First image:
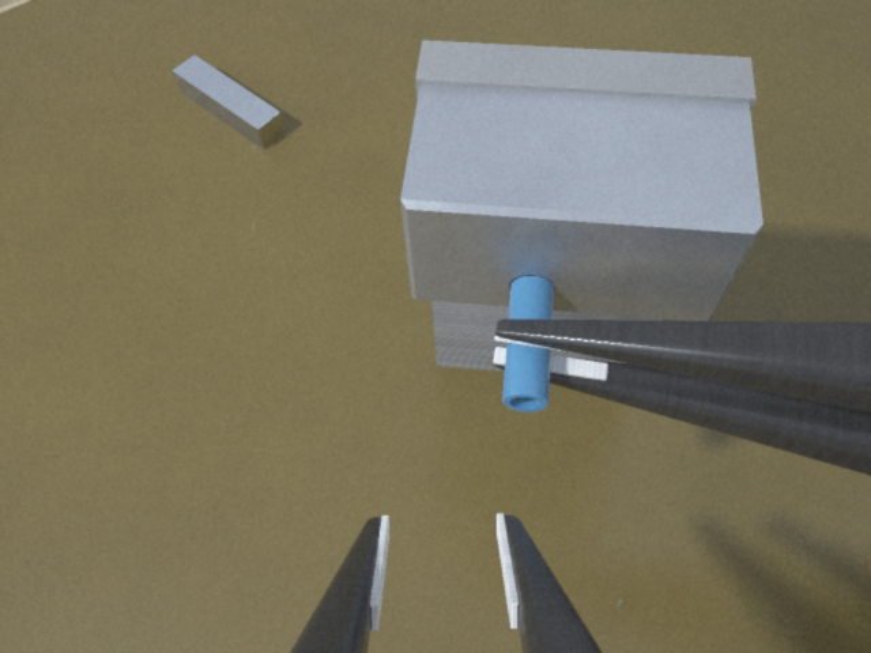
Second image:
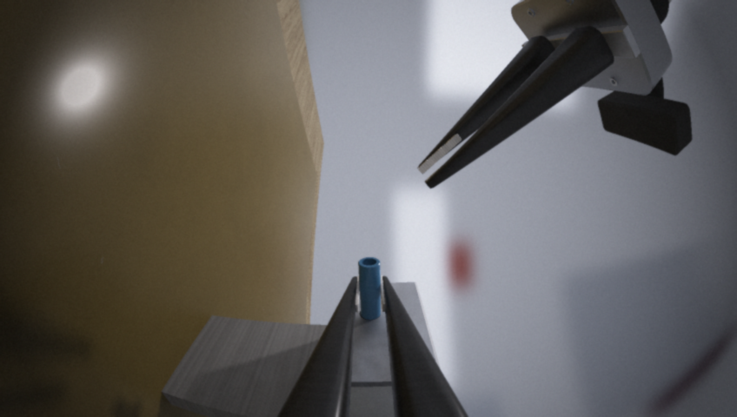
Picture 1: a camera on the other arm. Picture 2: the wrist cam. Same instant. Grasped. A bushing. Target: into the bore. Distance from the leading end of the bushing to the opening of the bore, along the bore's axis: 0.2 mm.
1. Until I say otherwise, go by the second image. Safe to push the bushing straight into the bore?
Yes. It's lined up and straight, so guide it straight in.
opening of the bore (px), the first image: [531, 287]
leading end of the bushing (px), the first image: [532, 287]
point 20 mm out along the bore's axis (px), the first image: [527, 361]
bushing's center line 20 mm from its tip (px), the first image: [527, 361]
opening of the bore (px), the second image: [370, 313]
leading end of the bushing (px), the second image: [370, 313]
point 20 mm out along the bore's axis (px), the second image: [369, 280]
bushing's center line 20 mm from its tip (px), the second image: [369, 280]
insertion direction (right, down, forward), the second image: [0.02, 0.95, 0.30]
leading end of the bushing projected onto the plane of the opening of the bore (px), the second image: [370, 313]
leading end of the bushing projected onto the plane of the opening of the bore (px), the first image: [532, 286]
